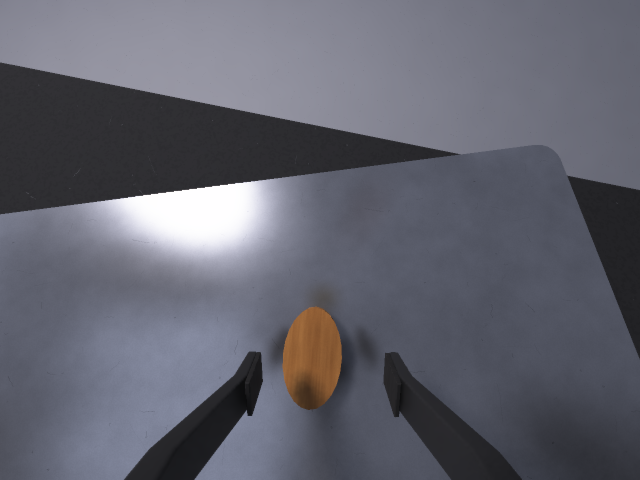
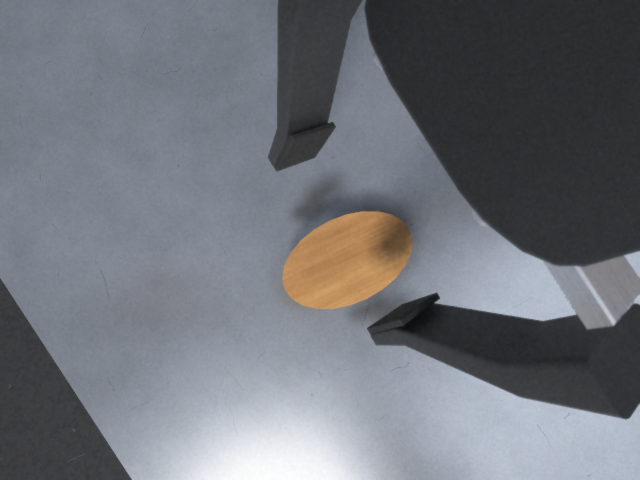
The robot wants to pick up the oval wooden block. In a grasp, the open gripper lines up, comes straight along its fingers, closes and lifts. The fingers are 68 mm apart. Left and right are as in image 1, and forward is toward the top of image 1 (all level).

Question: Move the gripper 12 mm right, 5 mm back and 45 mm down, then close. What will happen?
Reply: A finger hits the oval wooden block on the way in.
